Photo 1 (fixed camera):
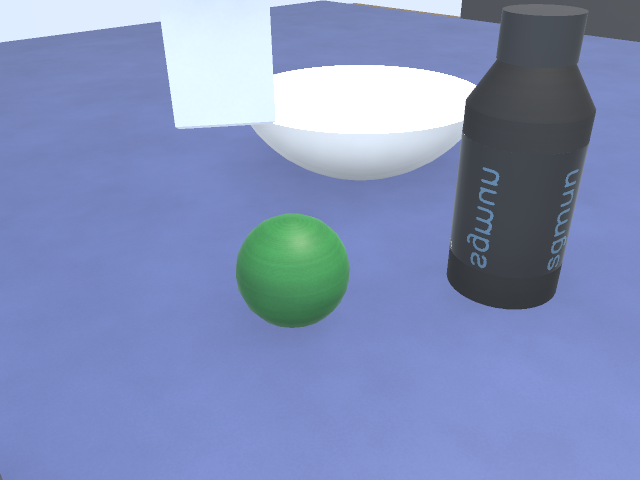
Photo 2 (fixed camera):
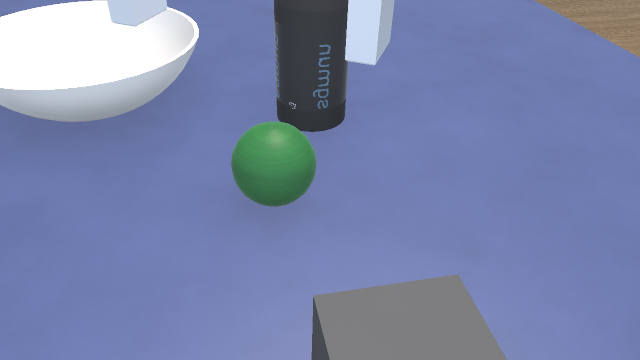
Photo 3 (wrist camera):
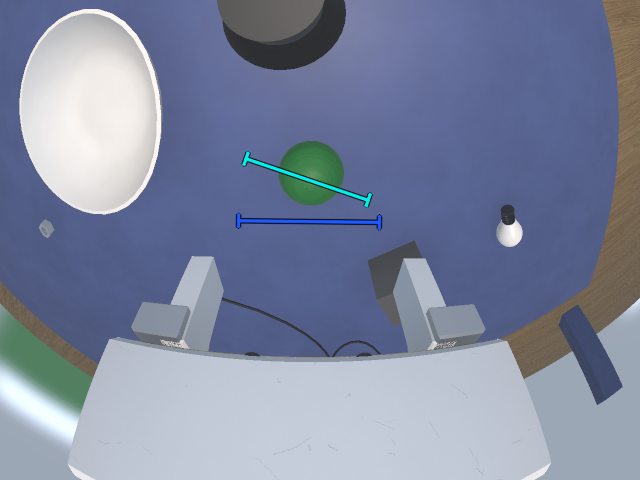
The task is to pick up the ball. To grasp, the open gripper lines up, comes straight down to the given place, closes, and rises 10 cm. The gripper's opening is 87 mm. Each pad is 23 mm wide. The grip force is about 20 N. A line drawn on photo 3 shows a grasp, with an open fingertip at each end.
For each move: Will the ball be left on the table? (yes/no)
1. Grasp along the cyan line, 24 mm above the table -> no
